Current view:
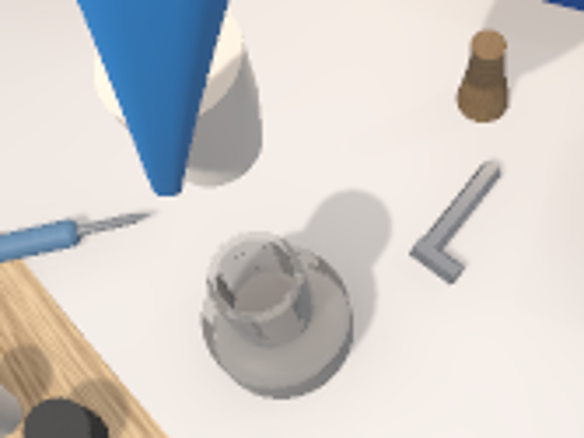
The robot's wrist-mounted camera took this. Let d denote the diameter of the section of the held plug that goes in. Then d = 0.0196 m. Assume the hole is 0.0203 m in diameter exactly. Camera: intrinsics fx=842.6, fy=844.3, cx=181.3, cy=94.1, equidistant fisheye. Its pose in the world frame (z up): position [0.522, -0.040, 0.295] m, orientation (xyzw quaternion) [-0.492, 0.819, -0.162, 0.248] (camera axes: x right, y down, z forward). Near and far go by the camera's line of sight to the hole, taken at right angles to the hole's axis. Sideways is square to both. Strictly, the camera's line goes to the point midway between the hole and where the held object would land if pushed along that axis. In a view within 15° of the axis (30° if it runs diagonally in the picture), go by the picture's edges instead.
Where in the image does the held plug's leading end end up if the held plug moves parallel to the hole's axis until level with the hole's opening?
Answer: [288, 303]
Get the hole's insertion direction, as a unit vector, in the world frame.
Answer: [0.00, 0.00, -1.00]
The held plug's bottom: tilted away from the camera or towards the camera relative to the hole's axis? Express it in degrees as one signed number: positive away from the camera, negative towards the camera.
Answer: +1
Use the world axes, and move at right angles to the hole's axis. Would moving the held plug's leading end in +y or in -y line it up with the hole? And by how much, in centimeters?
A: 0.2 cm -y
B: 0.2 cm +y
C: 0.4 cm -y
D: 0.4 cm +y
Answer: D
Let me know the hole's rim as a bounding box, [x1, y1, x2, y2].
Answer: [215, 239, 293, 313]
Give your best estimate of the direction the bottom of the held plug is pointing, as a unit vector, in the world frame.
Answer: [0.02, -0.04, -1.00]
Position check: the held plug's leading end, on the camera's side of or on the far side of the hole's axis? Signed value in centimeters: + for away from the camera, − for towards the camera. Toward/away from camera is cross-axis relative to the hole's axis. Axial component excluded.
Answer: -1.1
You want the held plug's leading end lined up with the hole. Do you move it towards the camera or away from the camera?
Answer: Away
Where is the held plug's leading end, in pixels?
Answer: [214, 141]
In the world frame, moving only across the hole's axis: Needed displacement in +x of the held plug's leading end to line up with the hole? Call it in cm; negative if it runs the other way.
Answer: +1.1
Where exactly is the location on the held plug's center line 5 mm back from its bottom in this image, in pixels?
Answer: [206, 127]
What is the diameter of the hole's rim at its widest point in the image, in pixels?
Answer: 79
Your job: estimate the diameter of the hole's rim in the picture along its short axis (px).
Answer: 73
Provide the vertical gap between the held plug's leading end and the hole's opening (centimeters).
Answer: 8.9
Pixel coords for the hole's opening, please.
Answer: [254, 275]
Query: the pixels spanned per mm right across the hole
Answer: 3.9
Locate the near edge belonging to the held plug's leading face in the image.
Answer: [234, 180]
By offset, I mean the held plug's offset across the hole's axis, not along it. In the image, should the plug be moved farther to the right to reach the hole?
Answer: No
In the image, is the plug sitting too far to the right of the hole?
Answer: Yes
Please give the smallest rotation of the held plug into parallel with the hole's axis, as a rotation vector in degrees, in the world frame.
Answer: [2, 1, 0]
